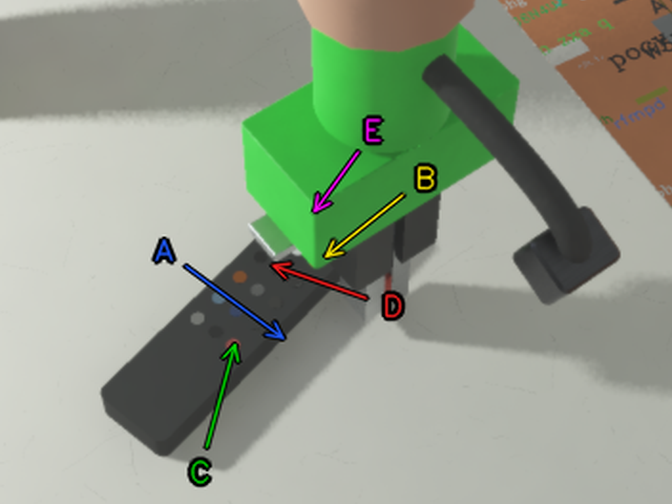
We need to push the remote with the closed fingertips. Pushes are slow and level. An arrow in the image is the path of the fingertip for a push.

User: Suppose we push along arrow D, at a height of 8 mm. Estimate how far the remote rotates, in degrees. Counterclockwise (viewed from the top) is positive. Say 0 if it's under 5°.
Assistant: 25
